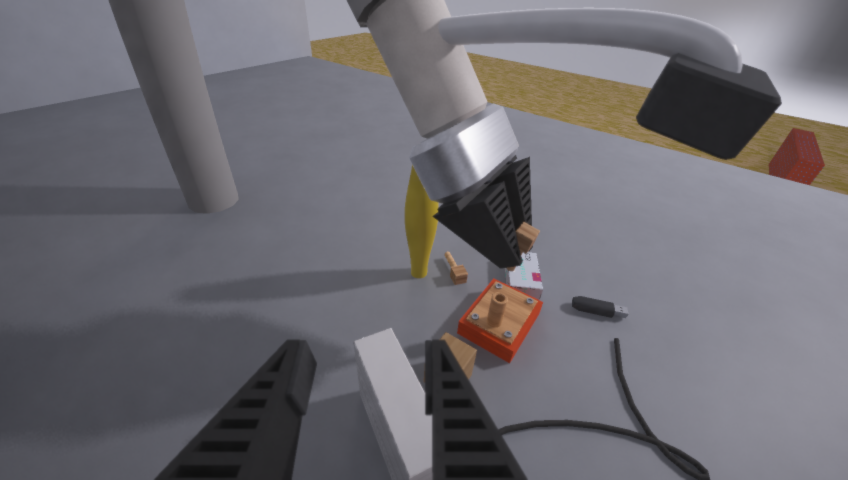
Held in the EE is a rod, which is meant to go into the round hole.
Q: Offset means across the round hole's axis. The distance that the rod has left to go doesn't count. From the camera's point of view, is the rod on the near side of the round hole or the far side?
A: The far side.
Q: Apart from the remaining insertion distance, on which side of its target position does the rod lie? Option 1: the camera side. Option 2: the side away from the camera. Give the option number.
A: 2
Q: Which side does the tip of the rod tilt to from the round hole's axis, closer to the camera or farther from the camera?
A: Farther
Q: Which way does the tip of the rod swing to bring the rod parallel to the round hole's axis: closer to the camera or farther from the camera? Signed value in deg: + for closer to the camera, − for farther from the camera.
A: 6
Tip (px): (510, 268)
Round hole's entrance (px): (499, 297)
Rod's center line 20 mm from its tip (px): (518, 250)
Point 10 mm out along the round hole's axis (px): (502, 288)
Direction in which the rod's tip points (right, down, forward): [-0.14, 0.68, 0.72]
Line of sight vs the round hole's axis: 45°
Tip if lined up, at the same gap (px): (505, 272)
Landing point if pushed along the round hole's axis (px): (504, 293)
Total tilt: 10°
